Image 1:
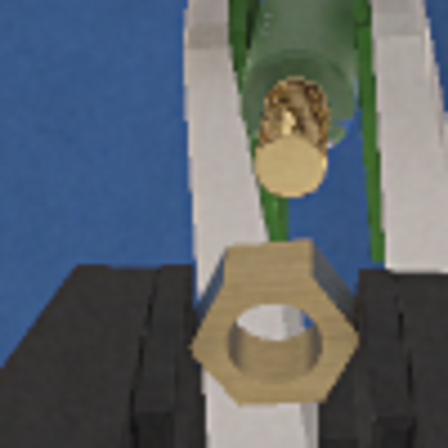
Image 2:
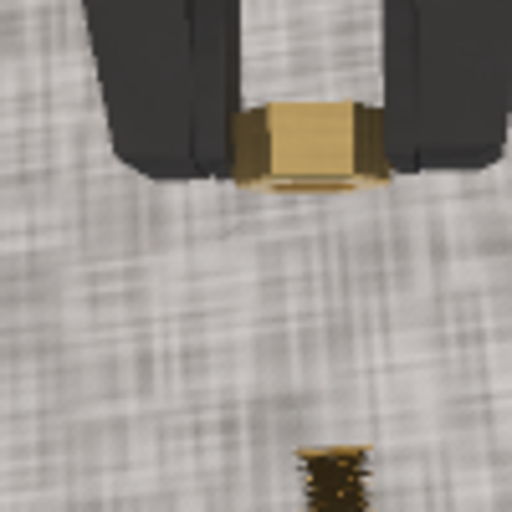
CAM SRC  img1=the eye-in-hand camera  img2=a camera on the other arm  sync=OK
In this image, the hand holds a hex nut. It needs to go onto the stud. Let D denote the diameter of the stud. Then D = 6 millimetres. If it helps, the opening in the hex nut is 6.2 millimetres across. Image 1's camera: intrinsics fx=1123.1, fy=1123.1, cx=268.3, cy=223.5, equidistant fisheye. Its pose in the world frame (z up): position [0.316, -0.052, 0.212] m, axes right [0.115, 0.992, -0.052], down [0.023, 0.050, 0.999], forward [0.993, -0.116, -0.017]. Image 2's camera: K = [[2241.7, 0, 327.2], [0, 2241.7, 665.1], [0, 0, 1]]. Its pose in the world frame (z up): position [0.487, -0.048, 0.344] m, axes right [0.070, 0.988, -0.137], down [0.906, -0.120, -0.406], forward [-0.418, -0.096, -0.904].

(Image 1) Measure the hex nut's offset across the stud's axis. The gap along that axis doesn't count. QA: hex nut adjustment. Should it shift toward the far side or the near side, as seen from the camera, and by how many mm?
Near side, 1 mm
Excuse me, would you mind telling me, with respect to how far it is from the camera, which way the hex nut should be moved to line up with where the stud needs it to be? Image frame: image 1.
Nearer the camera
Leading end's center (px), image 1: x=275, y=301
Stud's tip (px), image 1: x=289, y=167
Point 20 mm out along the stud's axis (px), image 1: x=274, y=304
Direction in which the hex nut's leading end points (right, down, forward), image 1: [0.02, -0.48, 0.88]
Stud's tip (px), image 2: x=333, y=446
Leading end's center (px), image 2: x=312, y=187
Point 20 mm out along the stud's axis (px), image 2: x=313, y=159
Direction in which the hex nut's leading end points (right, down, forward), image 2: [0.02, 1.00, 0.10]
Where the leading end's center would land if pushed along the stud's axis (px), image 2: x=331, y=446
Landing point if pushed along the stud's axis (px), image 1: x=289, y=179
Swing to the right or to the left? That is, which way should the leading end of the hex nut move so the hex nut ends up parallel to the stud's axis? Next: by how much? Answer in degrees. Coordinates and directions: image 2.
Right, 3°
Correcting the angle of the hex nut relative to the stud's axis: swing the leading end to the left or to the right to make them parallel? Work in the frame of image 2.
Right
